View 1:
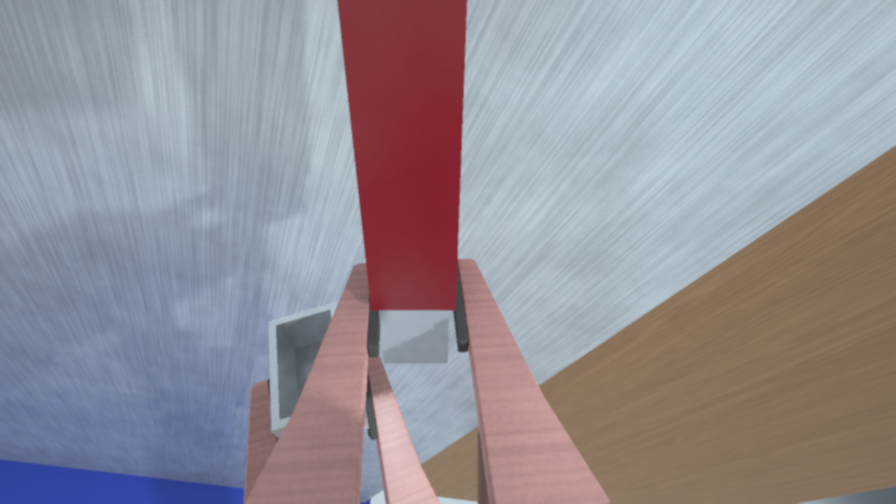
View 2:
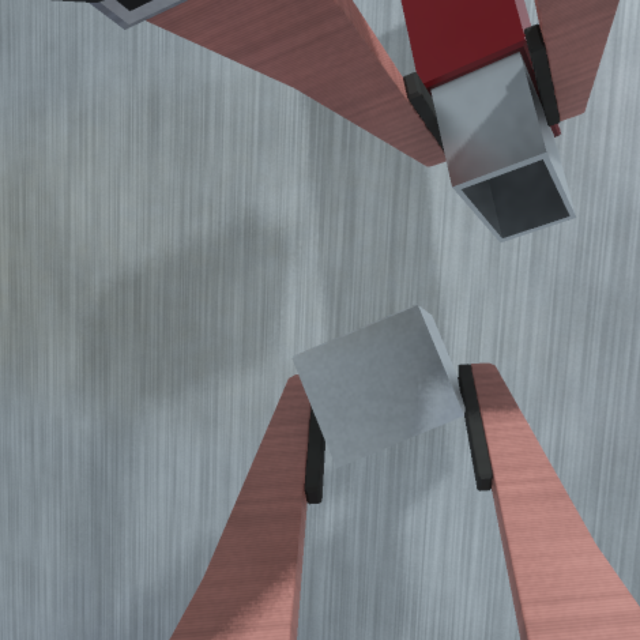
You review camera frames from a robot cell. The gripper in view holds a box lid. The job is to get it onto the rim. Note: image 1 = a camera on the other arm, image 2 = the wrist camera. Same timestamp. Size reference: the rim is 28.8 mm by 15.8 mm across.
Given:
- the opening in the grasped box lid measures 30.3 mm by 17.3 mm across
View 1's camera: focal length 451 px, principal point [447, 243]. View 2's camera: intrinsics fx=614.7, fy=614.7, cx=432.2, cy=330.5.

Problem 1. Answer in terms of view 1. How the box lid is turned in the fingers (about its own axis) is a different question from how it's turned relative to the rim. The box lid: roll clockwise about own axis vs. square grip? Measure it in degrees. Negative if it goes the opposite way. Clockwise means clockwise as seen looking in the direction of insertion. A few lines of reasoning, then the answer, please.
Across its leading end, its midline runs from [269, 371] to [344, 349]
Square in the fingers, that would run from [269, 376] to [343, 344]
So it's rolled about 8° anticlockwise
Answer: -8
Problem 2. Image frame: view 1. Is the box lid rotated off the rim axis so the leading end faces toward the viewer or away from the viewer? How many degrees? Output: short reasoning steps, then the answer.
Leading end at [306, 360]
10 mm back along its center line: [317, 374]
If it were straight, that would be at [312, 382]
The difference has a component of 6.1 px away from the viewer
At about 2.59 px/mm, that's 6.1 / 2.59 = 2.4 mm
Its tail end leans asin(2.4 / 10) = 14° that way, so its leading end points toward the viewer
Answer: toward, 14°
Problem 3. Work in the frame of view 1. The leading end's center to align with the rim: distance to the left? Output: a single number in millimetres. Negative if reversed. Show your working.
Leading end at [306, 360], rim at [418, 322]
Gap along the axis ≈ 15.2 mm
Pushed straight on, it lands at [297, 322]
Its miss has a component of 119.6 px to the left
Scale that way ≈ 3.74 px/mm
Offset = 119.6 / 3.74 = 32.0 mm
Answer: -32.0
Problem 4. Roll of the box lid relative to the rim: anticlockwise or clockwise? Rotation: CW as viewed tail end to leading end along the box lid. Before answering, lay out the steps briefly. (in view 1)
Across its leading end, its midline runs from [269, 371] to [344, 349]
Matched to the rim, that would run from [270, 362] to [344, 357]
So it's rolled about 15° clockwise
Answer: clockwise
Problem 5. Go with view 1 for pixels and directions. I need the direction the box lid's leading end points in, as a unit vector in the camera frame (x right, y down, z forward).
[-0.10, -0.63, -0.77]
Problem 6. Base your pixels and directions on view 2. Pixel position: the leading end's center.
[371, 332]
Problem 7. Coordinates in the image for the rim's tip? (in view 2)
[520, 203]
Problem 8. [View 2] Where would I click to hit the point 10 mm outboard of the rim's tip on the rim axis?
[532, 254]
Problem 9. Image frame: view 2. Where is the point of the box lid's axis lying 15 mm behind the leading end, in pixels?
[402, 405]
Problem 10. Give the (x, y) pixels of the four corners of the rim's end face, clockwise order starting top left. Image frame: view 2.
[451, 187], [546, 152], [576, 217], [500, 242]
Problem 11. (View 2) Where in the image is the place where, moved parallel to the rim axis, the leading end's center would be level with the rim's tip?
[359, 258]
